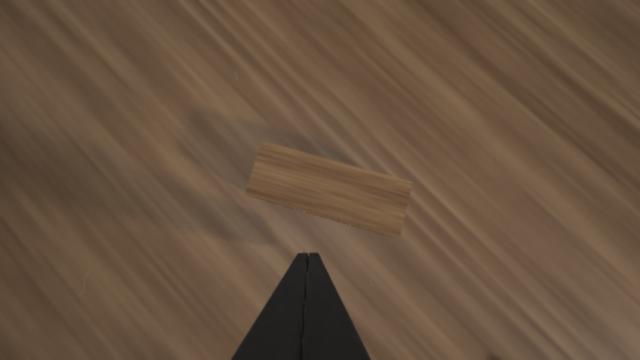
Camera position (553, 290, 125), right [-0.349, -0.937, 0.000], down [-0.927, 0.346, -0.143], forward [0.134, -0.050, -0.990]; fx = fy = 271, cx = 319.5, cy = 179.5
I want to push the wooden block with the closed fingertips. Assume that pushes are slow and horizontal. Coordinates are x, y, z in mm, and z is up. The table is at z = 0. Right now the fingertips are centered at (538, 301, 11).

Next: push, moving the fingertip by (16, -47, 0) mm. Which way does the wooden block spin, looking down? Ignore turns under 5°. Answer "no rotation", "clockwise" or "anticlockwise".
anticlockwise

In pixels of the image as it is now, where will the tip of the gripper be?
(399, 183)
